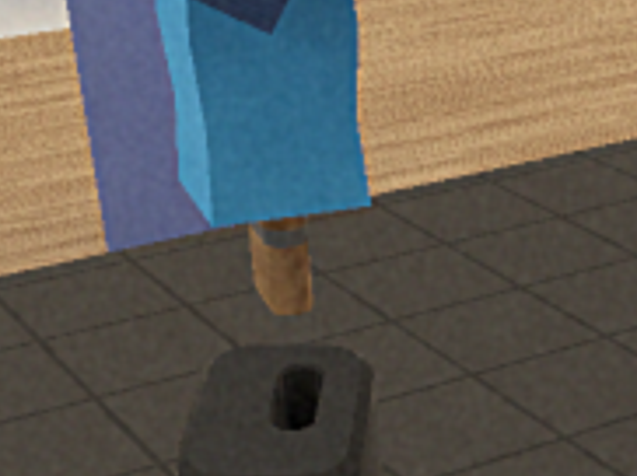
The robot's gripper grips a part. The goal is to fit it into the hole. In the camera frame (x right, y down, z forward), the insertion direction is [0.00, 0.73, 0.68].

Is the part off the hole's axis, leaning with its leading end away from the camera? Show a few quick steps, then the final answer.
Leading end at [284, 297]
20 mm back along its center line: [257, 48]
If it were straight, that would be at [252, 67]
The difference has a component of 23.5 px away from the camera
At about 5.85 px/mm, that's 23.5 / 5.85 = 4.0 mm
Its back end leans asin(4.0 / 20) = 12° that way, so its leading end points toward the camera
Final answer: No

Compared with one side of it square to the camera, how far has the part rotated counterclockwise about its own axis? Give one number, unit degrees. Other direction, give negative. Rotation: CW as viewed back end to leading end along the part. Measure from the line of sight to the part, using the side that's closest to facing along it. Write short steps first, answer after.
Across its leading end, its midline runs from [264, 300] to [303, 294]
Square to the camera, that would run from [263, 298] to [303, 295]
So it's rolled about 12° counterclockwise
Final answer: 12

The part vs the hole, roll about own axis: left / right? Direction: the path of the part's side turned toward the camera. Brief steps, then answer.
Across its leading end, its midline runs from [264, 300] to [303, 294]
Matched to the hole, that would run from [264, 297] to [303, 297]
So it's rolled about 23° right
Final answer: Right
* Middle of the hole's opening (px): [297, 396]
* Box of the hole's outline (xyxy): [271, 365, 322, 427]
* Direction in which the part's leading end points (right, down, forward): [0.01, 0.85, 0.52]
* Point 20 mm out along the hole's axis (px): [269, 189]
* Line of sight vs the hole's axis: 54°
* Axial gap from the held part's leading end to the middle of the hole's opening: 10.1 mm
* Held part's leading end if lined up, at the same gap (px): [283, 297]
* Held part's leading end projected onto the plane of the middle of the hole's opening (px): [297, 396]
